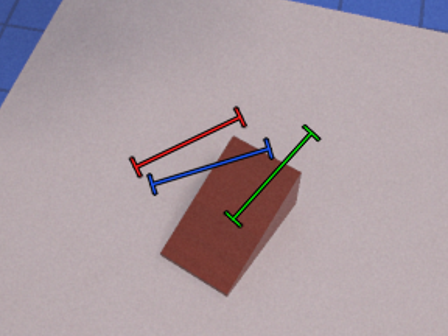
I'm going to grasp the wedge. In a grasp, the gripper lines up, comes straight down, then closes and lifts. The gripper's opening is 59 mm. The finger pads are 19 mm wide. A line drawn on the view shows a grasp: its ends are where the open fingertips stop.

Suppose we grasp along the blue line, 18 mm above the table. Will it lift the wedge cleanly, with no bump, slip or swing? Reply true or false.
false
